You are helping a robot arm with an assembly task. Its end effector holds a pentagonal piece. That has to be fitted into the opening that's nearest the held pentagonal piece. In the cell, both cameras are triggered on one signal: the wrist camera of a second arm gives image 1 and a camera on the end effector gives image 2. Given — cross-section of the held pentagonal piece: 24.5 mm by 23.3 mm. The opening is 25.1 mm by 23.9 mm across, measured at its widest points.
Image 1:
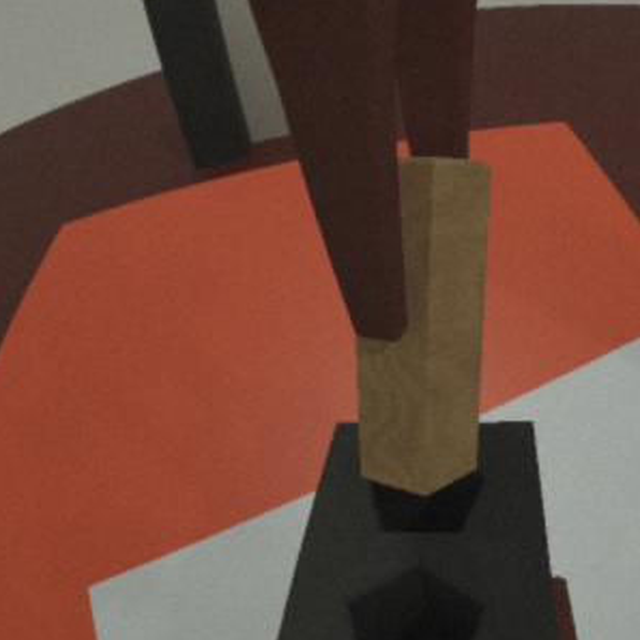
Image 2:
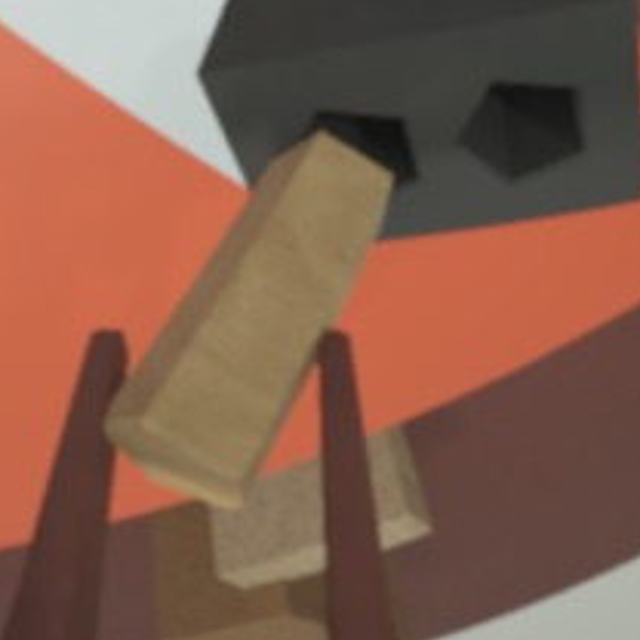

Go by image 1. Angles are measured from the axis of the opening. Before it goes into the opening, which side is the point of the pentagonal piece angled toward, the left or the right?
It's angled toward the left.
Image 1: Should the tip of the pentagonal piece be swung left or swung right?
It should be swung right.
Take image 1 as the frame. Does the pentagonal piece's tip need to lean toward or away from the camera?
It needs to lean away from the camera.
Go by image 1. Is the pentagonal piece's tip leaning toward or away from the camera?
It's leaning toward the camera.
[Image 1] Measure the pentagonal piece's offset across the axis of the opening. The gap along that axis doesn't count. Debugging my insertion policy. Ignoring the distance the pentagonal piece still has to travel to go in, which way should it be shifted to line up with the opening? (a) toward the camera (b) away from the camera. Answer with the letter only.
a
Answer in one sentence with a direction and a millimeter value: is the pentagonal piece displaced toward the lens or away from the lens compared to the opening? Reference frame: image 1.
It is displaced 4 mm away from the lens.
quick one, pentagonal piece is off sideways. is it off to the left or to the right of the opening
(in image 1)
to the left
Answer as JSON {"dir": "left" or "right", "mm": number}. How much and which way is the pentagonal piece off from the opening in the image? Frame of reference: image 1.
{"dir": "left", "mm": 1}
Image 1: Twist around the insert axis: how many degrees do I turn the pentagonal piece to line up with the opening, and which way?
22°, counterclockwise
